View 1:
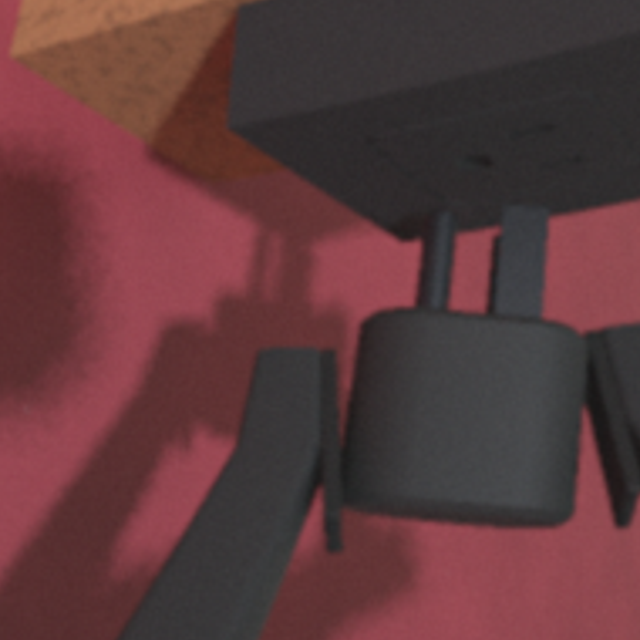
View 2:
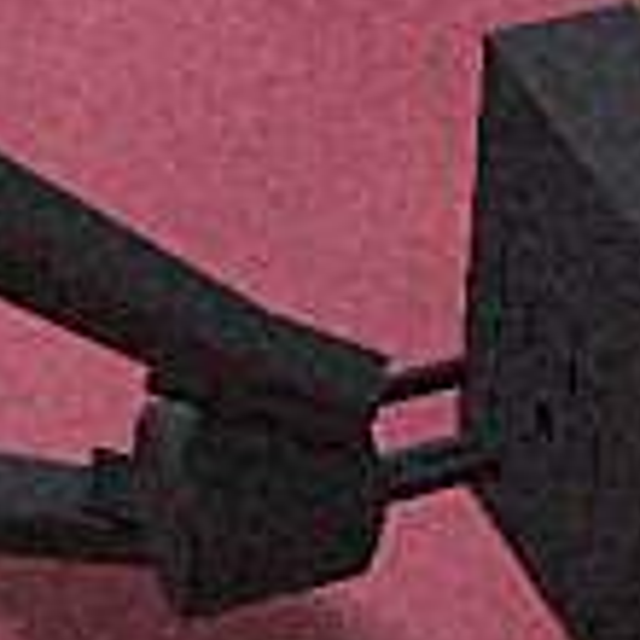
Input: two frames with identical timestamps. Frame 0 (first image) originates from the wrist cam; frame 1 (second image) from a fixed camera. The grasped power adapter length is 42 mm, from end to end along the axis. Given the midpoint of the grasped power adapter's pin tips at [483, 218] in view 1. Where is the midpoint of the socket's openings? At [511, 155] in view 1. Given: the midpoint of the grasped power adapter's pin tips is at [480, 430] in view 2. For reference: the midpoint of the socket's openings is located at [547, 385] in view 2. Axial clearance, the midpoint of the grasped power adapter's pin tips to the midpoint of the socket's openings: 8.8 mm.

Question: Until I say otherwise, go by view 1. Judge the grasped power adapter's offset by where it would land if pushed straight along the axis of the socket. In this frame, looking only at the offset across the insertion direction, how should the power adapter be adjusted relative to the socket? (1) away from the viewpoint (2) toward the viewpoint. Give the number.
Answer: 2

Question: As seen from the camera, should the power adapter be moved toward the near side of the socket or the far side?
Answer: near

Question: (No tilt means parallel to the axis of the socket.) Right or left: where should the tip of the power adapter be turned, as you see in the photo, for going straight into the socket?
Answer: left

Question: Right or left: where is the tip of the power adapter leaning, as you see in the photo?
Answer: right

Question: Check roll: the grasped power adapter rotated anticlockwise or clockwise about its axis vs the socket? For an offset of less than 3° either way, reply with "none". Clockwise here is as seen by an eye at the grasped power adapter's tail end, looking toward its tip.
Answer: clockwise

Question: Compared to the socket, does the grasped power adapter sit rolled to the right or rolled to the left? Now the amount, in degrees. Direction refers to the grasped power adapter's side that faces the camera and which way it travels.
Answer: 28.7° right

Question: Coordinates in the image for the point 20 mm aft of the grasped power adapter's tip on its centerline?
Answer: [470, 356]

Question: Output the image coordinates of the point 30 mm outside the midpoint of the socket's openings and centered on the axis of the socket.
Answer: [518, 361]

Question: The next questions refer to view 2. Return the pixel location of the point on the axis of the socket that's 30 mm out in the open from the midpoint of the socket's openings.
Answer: [323, 436]

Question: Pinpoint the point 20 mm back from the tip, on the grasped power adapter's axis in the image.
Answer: [328, 471]

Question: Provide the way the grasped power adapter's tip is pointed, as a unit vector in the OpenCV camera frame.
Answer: [0.96, -0.27, 0.10]

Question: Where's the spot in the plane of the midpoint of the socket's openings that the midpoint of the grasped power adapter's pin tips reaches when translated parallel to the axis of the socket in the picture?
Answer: [544, 415]

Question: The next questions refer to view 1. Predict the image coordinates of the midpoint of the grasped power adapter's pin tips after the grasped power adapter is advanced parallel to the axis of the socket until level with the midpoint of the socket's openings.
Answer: [482, 161]
